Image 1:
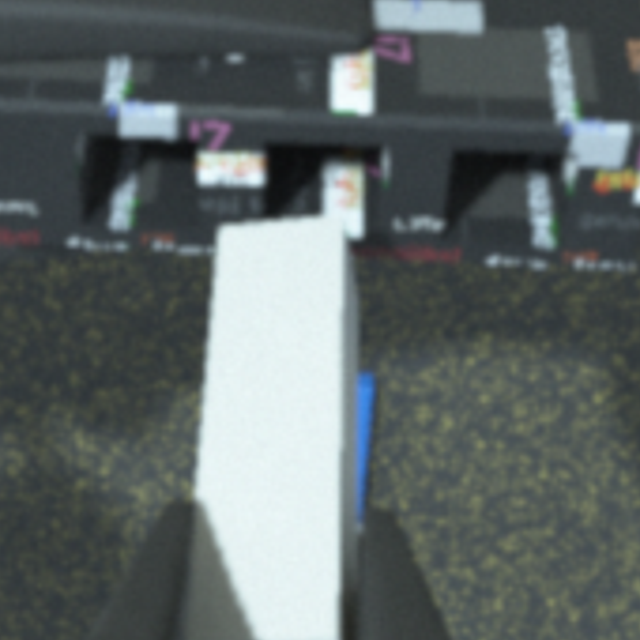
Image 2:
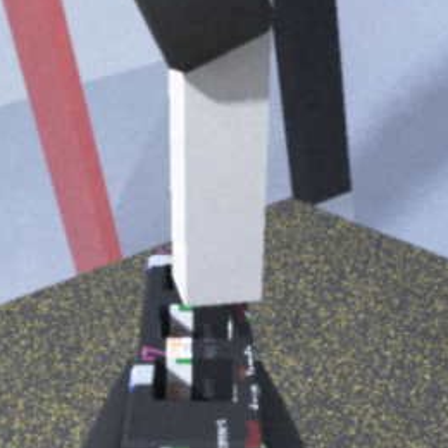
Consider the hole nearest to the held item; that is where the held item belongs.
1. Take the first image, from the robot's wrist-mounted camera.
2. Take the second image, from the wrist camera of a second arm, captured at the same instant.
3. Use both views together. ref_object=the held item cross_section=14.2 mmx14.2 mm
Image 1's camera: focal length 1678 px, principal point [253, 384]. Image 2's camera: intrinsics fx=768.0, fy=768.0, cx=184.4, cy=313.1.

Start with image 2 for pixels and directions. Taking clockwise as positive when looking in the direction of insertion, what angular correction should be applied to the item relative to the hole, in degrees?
10.7°
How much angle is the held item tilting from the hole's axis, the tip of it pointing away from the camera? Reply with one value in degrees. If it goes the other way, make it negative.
0.1
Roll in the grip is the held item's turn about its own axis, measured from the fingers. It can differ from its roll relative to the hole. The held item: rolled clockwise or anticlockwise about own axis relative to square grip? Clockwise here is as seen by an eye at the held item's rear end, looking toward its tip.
Anticlockwise
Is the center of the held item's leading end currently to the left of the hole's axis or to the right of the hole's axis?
Right
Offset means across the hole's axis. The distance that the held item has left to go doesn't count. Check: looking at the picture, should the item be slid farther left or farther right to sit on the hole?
Farther left
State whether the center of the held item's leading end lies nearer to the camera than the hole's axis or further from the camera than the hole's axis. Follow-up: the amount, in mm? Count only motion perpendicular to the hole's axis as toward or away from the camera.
Nearer, 3.4 mm
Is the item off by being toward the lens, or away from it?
Toward the lens, 3.4 mm.
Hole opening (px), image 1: [322, 190]
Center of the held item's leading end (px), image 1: [290, 266]
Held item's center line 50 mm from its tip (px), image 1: [275, 616]
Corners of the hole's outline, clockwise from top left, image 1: [262, 140], [389, 145], [379, 238], [260, 233]
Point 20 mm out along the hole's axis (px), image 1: [320, 309]
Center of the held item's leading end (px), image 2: [215, 287]
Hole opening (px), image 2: [194, 321]
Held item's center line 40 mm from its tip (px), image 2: [217, 71]
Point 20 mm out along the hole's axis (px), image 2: [195, 227]
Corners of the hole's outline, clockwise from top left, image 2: [159, 304], [229, 305], [232, 339], [156, 338]
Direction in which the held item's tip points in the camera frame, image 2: [0.01, 0.89, 0.45]
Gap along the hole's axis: 9.1 mm
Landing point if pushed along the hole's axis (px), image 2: [214, 329]
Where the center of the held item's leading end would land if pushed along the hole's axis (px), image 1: [292, 214]
